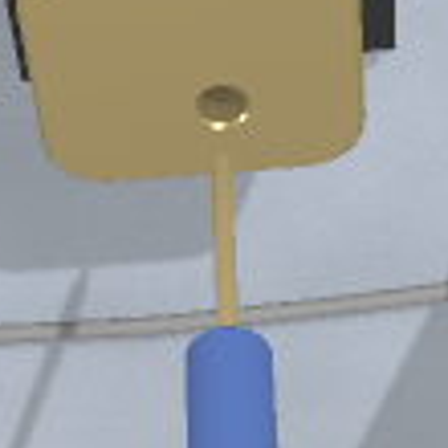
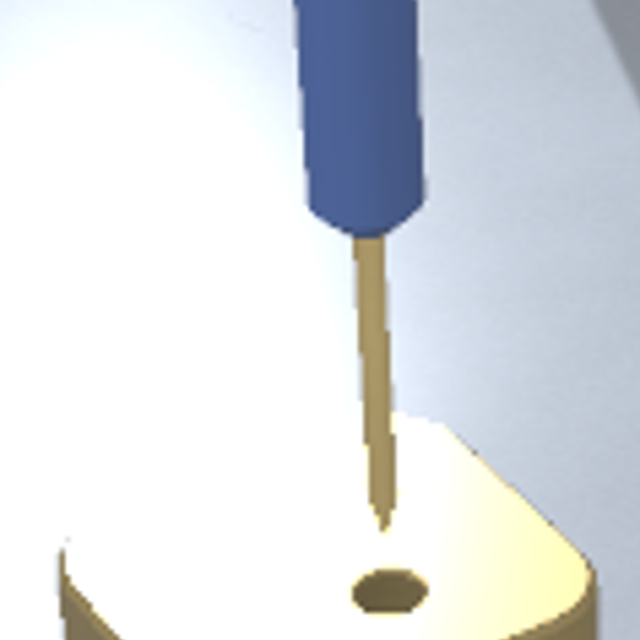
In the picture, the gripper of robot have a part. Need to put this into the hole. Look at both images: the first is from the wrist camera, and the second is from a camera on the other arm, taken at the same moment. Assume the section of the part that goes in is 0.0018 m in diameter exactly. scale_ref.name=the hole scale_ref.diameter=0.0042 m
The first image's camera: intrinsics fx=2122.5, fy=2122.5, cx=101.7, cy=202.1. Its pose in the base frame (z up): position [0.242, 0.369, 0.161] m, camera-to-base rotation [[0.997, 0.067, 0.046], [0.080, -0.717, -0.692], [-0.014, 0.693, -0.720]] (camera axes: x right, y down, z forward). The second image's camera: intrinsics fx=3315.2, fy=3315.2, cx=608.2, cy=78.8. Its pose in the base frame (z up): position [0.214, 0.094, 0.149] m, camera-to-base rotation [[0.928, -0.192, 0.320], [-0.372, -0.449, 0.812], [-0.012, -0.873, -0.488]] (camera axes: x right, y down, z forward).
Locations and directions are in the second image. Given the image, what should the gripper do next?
It's lined up and straight, so slide it straight in.
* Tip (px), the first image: (220, 147)
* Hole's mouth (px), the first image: (222, 106)
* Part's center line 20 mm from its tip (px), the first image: (227, 321)
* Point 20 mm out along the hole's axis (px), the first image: (229, 273)
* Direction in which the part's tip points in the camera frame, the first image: [0.01, -0.69, 0.72]
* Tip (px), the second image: (384, 535)
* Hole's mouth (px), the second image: (389, 591)
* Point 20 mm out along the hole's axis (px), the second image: (373, 316)
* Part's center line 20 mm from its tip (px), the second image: (369, 253)
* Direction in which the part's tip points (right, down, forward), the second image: [0.01, 0.87, 0.49]
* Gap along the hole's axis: 5 mm
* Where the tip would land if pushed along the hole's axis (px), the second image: (388, 597)
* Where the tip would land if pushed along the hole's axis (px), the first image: (219, 110)
